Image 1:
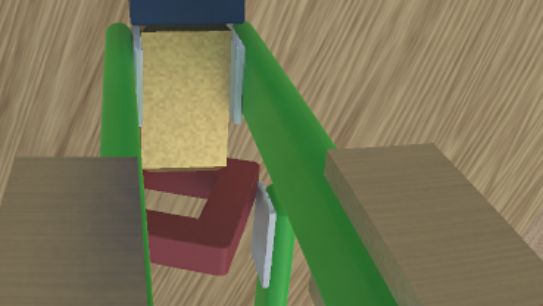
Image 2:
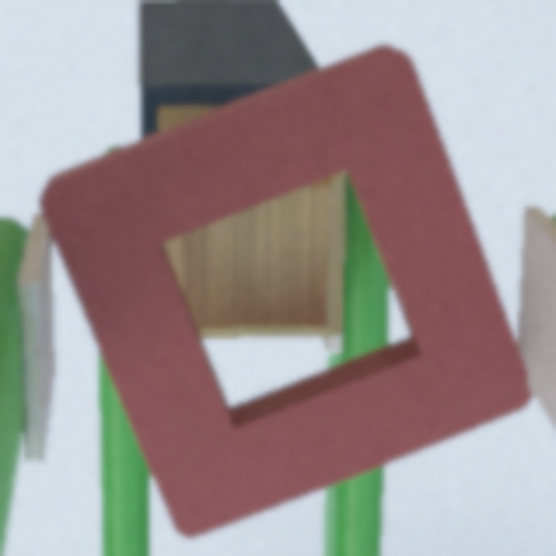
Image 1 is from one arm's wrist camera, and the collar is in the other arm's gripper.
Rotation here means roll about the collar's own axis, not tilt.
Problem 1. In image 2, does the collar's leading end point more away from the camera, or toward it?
away

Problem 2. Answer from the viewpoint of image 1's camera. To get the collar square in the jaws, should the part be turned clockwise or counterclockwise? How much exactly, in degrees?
21° counterclockwise

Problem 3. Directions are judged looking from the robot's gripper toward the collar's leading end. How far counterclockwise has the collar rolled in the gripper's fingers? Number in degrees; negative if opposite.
+21

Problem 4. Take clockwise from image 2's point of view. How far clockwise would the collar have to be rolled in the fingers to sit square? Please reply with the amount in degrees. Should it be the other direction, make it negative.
+21

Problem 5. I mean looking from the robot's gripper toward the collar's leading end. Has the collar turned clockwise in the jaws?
no
